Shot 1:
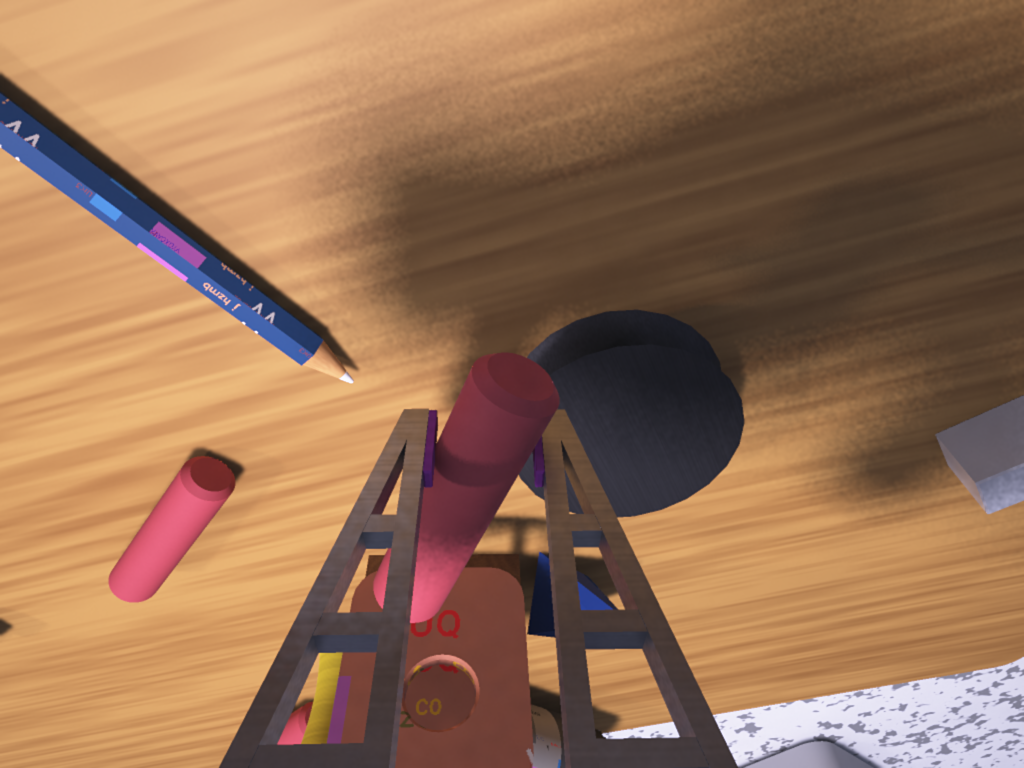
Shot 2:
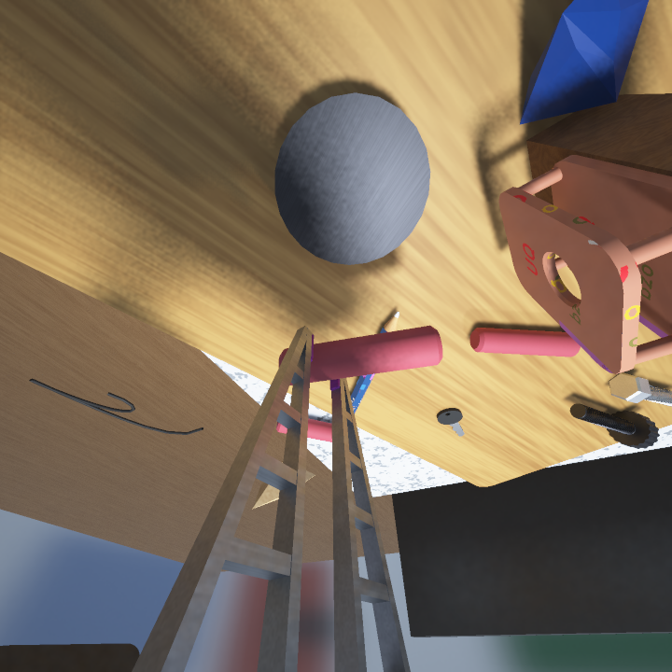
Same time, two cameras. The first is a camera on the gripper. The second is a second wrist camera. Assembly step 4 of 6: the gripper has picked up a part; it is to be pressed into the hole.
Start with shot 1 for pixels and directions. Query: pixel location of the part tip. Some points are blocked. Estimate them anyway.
[406, 594]
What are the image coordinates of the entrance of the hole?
[440, 691]
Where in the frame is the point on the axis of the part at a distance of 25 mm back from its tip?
[443, 524]
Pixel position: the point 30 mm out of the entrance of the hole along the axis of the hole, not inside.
[438, 627]
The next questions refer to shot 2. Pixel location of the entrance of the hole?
[560, 279]
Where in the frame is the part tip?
[438, 344]
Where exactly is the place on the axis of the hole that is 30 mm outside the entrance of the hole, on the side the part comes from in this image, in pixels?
[469, 317]
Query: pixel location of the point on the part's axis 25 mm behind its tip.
[376, 353]
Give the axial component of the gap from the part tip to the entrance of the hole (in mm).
44.0
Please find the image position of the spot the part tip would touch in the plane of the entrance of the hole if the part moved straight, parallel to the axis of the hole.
[563, 294]
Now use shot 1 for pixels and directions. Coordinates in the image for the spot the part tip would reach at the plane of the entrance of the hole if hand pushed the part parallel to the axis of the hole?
[415, 693]
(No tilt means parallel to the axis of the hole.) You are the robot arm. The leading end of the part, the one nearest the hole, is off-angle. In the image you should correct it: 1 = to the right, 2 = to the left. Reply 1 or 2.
1
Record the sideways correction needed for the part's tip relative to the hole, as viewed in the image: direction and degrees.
Right, 19°
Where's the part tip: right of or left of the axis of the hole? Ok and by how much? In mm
6.6 mm left
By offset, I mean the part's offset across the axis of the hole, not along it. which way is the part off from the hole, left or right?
left
